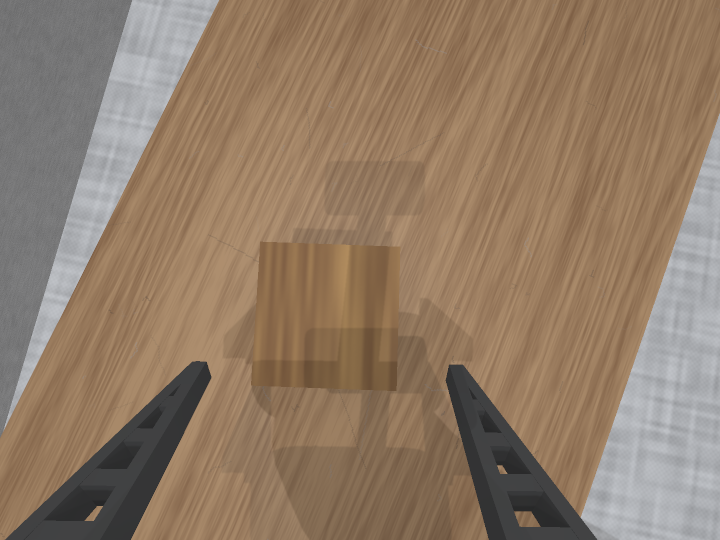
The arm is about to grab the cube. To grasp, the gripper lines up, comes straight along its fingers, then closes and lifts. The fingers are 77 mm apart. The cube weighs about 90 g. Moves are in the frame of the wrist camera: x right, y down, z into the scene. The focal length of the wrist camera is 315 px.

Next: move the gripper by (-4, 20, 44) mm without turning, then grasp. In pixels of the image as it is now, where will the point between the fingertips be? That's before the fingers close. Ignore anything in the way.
(328, 383)

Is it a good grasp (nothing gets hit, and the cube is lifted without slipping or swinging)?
No

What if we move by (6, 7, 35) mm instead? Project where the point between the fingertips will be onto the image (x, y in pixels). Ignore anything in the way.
(350, 361)

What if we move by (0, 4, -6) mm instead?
(326, 391)

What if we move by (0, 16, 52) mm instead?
(338, 369)

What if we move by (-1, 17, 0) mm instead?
(325, 422)
